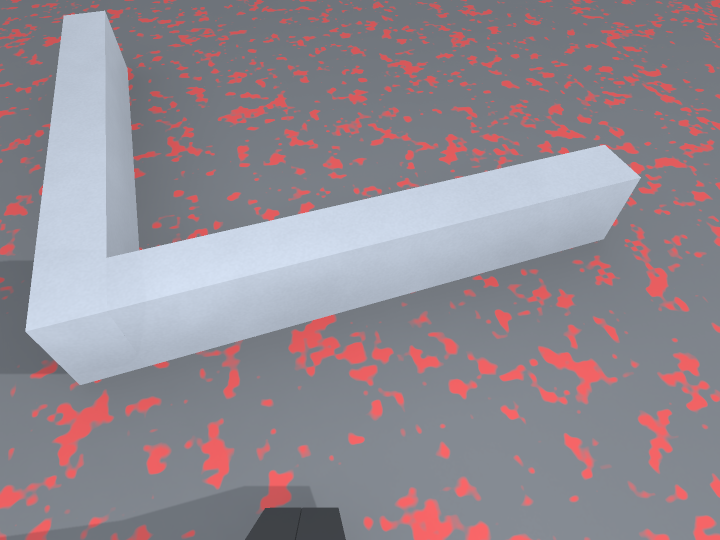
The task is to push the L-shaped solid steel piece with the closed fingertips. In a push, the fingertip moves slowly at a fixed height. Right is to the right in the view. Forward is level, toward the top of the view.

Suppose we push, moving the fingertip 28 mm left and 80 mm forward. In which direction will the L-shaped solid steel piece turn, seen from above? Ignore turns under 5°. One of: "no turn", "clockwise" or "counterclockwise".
no turn

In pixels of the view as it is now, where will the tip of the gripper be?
[231, 233]

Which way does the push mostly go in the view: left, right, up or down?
up

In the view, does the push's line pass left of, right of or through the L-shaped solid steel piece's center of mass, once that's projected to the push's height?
Through it

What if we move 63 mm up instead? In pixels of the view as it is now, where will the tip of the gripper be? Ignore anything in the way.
[246, 386]

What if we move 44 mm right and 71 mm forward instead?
[471, 257]

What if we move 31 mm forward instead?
[312, 384]
